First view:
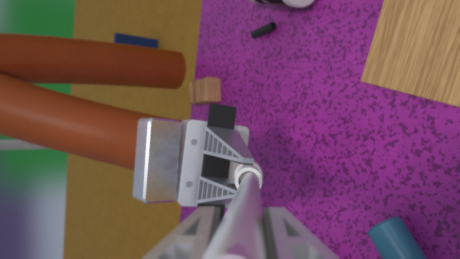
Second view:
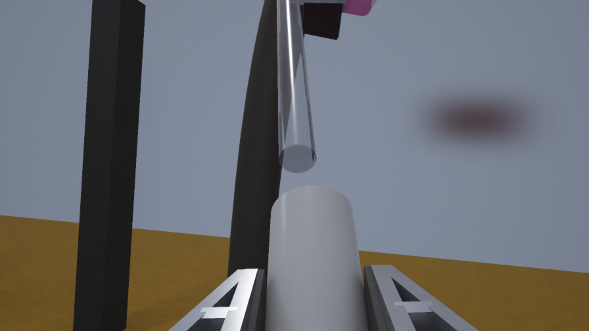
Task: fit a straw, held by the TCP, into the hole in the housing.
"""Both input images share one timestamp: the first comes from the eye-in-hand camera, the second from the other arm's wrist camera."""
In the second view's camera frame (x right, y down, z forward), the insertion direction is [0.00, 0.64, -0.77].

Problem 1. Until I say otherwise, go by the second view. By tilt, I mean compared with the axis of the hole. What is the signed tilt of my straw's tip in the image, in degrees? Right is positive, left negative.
1.9°
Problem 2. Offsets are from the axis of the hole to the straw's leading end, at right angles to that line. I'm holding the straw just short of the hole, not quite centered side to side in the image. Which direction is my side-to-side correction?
Rightward.
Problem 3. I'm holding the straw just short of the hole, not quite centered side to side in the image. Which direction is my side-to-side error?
Leftward.
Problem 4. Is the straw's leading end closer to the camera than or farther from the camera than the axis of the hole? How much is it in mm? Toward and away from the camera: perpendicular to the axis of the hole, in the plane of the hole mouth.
farther, 1.0 mm
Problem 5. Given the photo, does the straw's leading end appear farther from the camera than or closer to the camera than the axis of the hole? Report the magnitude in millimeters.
farther, 1.0 mm
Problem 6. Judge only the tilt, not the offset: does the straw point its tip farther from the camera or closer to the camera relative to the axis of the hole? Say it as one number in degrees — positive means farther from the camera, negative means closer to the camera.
1.5
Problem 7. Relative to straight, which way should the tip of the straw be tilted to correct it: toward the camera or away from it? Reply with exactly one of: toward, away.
toward
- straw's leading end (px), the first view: [250, 180]
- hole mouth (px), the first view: [248, 181]
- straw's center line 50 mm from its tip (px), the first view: [249, 190]
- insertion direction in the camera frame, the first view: [0.05, 0.03, 1.00]
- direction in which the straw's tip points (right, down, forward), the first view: [0.07, 0.06, 1.00]
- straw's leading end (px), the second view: [297, 159]
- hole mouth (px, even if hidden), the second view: [311, 215]
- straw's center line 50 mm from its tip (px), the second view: [291, 55]
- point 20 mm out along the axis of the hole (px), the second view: [309, 152]
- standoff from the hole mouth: 18.9 mm
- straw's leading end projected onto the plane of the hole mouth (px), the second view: [298, 219]
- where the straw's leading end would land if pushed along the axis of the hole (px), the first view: [250, 176]
